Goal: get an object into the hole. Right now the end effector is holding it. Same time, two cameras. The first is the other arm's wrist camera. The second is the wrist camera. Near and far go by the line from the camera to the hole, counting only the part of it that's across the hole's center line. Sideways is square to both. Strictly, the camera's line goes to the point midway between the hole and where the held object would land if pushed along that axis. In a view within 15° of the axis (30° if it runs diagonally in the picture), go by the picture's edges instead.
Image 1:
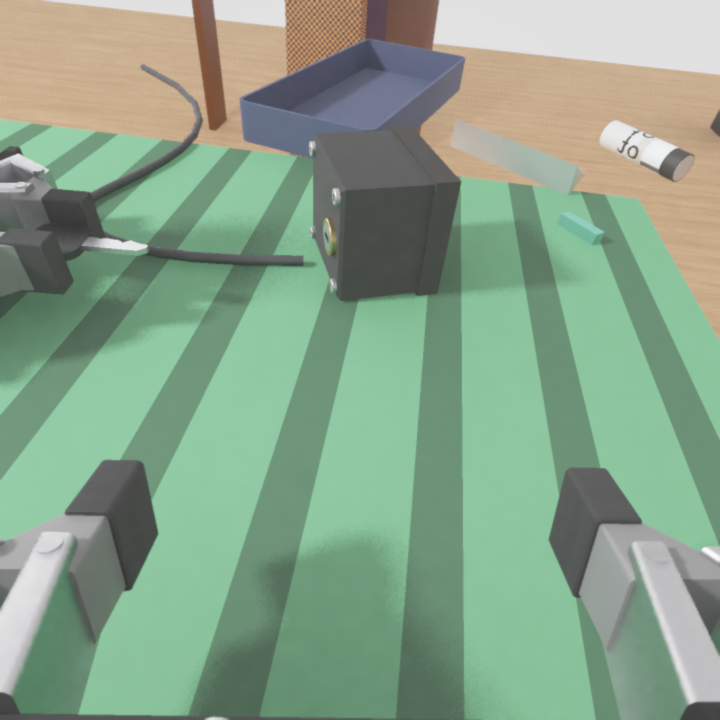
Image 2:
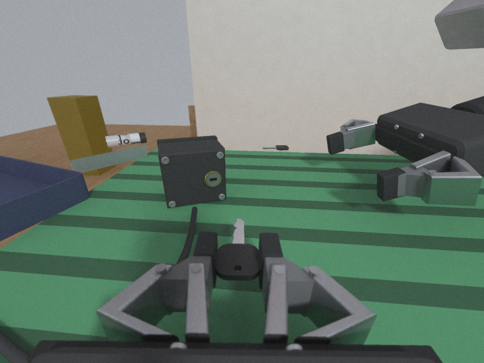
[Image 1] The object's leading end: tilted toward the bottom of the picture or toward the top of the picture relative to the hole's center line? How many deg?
9° down
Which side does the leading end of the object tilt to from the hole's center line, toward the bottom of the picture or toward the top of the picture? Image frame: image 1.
Down
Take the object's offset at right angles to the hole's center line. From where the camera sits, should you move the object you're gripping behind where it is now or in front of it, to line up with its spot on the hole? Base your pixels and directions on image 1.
Behind
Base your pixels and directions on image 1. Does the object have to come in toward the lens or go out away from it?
out
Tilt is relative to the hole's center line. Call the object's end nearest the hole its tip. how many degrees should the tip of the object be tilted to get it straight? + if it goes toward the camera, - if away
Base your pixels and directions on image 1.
-15°
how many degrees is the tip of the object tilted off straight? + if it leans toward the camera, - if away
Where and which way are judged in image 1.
+15°
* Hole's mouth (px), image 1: (326, 237)
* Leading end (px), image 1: (147, 249)
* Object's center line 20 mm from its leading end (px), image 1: (99, 244)
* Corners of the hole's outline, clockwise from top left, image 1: (325, 230), (328, 238), (328, 244), (325, 235)
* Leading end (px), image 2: (238, 220)
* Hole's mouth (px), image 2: (213, 179)
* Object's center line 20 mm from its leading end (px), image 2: (238, 239)
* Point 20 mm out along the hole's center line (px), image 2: (217, 188)
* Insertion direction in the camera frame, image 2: [-0.31, -0.42, 0.85]
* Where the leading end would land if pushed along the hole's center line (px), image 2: (215, 176)
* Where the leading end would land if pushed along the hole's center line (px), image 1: (327, 234)
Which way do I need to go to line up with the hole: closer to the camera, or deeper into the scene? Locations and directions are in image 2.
Deeper into the scene.
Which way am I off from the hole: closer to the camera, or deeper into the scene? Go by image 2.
Closer to the camera.
